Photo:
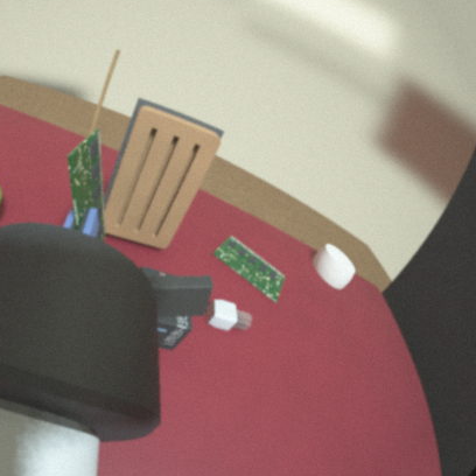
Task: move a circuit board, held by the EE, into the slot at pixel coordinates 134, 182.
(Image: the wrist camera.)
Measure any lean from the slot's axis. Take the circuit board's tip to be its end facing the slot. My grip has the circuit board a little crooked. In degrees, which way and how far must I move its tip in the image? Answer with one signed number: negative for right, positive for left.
4.8°

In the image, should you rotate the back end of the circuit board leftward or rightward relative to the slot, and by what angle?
Rightward, 4.8°

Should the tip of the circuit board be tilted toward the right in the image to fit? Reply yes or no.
no

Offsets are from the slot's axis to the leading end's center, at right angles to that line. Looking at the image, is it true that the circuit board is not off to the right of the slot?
Yes

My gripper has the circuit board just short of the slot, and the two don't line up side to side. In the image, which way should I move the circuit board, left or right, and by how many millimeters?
Right, 21.2 mm

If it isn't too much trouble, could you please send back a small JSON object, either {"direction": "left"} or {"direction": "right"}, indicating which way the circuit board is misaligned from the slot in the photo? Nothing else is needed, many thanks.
{"direction": "left"}

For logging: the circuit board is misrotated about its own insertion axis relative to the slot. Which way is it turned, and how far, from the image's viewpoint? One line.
counterclockwise 19.0 degrees

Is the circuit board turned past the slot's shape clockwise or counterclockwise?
counterclockwise
